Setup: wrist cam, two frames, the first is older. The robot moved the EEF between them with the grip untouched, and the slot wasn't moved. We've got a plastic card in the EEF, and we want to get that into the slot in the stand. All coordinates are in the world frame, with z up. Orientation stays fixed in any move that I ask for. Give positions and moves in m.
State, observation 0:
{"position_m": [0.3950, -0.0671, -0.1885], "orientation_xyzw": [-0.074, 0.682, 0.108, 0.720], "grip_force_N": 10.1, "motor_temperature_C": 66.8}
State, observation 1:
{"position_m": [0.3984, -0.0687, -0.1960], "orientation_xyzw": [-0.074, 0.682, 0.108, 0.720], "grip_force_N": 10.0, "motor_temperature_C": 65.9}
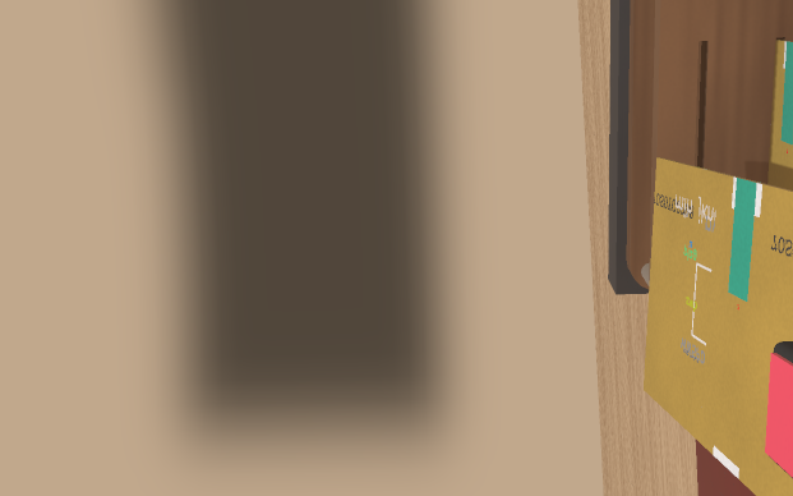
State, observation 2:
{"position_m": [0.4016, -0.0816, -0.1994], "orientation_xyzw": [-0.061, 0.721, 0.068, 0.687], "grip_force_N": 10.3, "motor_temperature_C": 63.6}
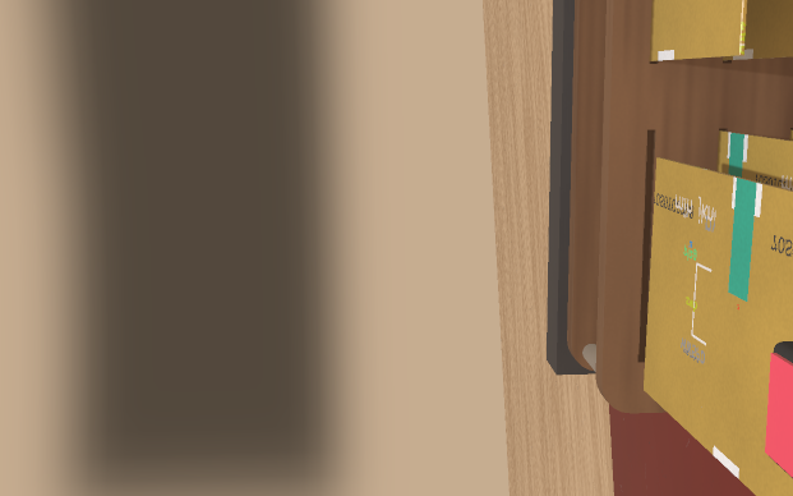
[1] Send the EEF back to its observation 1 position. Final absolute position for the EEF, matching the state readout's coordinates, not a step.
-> [0.3984, -0.0687, -0.1960]
